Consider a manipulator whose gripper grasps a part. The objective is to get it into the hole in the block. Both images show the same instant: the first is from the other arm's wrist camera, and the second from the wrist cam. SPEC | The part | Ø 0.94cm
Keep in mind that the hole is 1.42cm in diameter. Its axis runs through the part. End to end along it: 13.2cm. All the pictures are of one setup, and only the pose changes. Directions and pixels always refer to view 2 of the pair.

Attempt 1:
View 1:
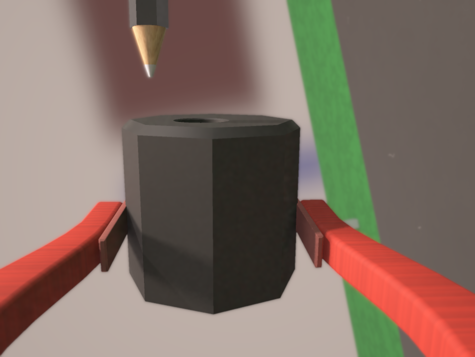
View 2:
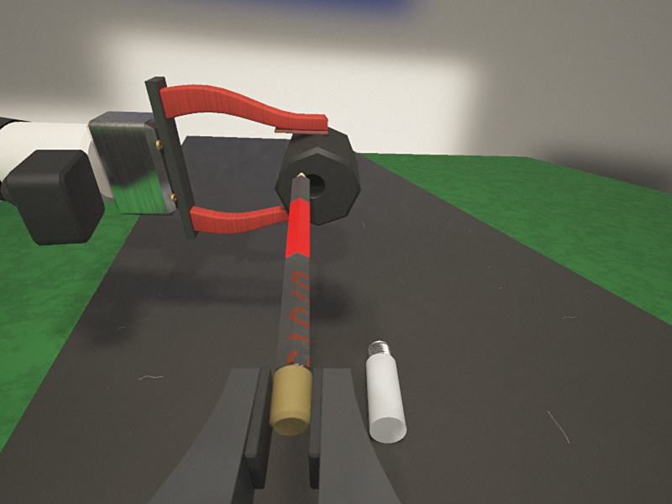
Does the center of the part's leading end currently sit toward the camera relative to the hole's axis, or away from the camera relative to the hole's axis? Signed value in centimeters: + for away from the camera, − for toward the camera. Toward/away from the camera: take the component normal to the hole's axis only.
-1.14
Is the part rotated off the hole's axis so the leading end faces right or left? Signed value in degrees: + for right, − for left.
-3
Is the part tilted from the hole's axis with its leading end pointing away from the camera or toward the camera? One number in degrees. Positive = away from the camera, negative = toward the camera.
+1
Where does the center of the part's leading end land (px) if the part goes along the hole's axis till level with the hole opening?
(303, 165)

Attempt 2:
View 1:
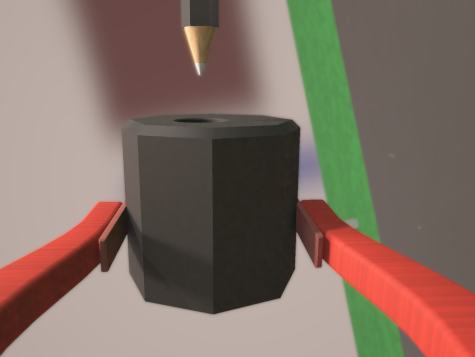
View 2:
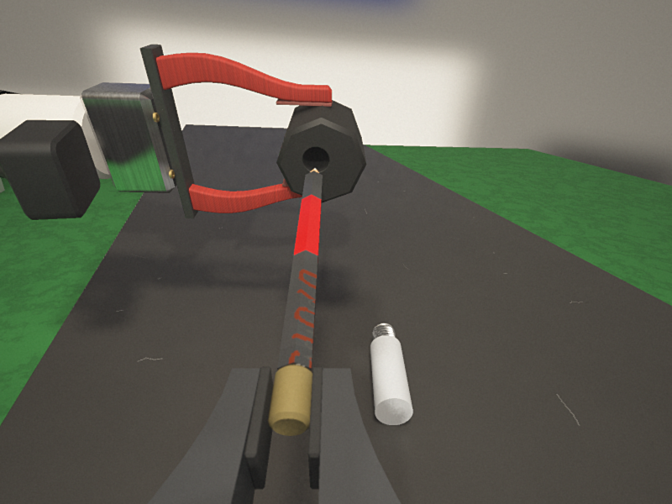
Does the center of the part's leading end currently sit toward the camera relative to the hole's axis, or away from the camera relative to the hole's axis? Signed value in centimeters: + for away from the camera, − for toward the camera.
0.00
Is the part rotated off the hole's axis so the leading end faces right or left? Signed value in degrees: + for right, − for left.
0
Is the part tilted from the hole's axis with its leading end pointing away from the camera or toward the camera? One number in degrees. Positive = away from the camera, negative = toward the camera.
0
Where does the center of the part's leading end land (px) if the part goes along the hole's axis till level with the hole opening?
(316, 160)

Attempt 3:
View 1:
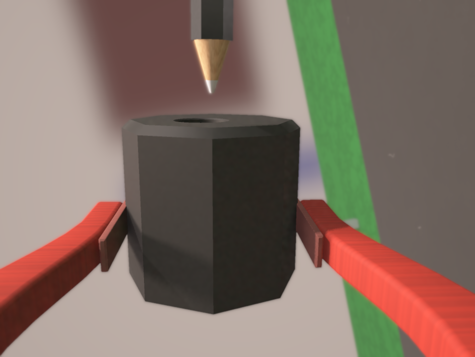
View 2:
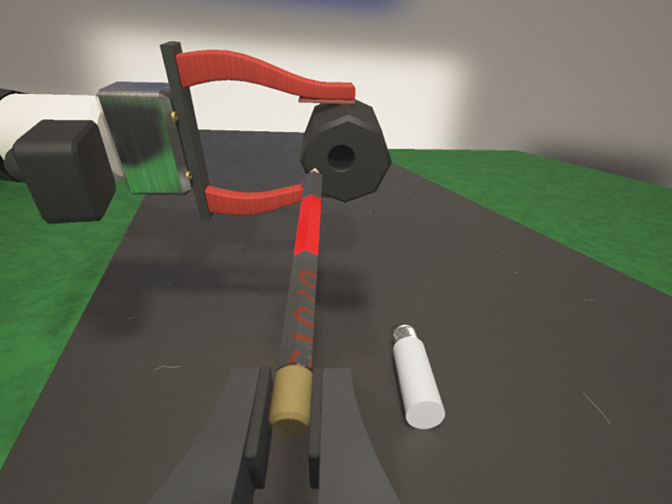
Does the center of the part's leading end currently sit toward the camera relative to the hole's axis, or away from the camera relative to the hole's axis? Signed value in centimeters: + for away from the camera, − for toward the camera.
+0.23
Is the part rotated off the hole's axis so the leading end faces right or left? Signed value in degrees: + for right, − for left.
+2
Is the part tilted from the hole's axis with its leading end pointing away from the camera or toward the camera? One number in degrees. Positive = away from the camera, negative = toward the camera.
-1
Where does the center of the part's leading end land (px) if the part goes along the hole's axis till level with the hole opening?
(315, 163)

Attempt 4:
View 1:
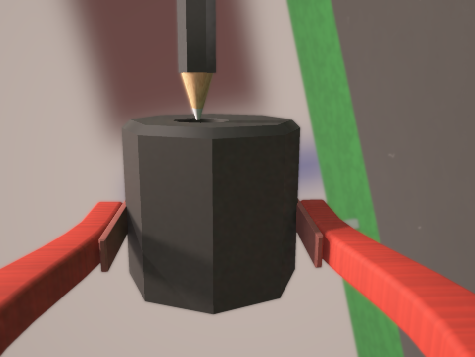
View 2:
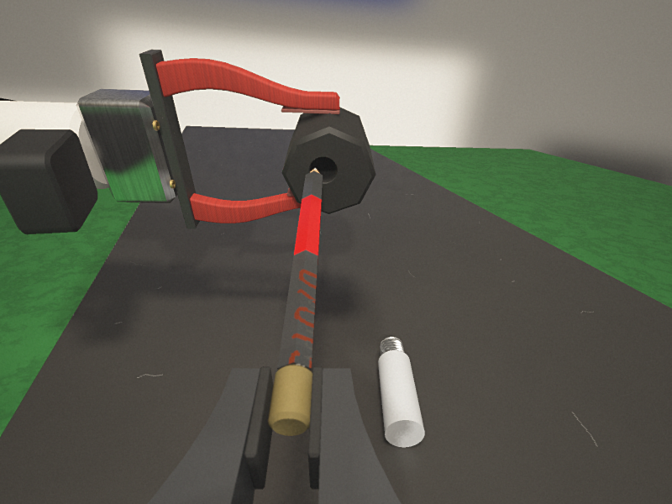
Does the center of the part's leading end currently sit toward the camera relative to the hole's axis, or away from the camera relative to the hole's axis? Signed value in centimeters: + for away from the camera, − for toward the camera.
-0.04
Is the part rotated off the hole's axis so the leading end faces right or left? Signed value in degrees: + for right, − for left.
0
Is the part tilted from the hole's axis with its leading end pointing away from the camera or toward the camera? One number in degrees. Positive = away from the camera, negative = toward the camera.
0
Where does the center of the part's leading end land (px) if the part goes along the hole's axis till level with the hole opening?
(315, 168)

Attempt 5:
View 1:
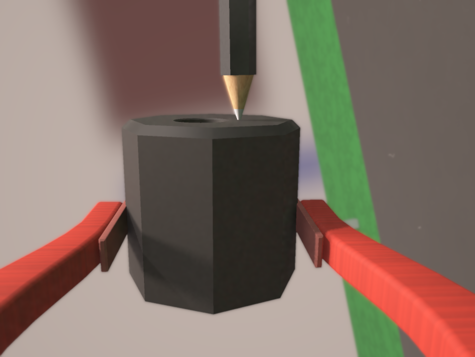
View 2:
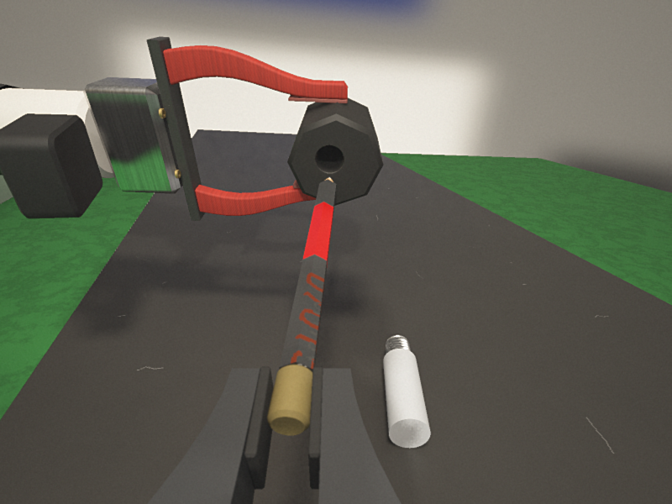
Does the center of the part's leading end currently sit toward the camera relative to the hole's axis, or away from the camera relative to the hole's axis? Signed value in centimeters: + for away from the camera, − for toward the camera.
+1.01
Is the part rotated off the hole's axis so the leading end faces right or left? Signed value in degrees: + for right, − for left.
+2
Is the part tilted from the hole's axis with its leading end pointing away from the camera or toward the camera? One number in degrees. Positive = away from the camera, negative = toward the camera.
+1
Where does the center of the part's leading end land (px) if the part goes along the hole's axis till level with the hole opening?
(329, 178)

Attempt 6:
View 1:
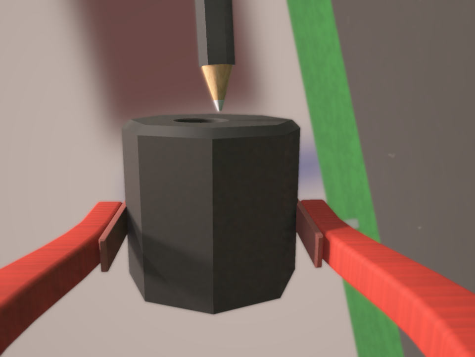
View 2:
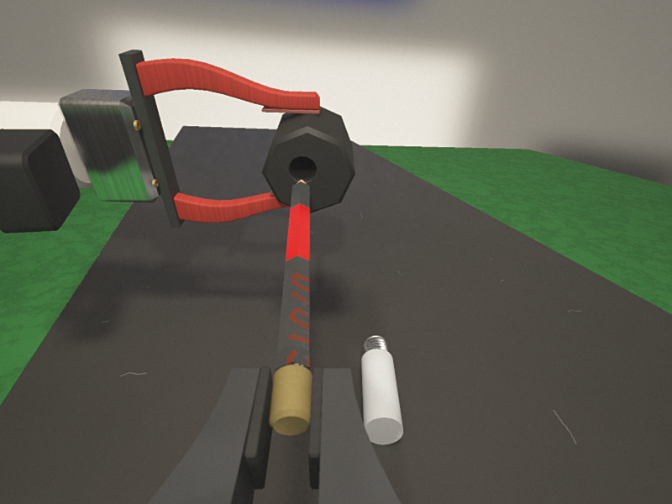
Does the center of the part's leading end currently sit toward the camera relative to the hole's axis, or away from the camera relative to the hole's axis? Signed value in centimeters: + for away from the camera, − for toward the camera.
+0.49
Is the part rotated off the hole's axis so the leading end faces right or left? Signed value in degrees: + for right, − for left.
-3
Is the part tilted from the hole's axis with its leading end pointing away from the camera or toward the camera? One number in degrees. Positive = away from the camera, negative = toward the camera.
+3
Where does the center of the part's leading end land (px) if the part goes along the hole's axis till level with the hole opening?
(301, 178)
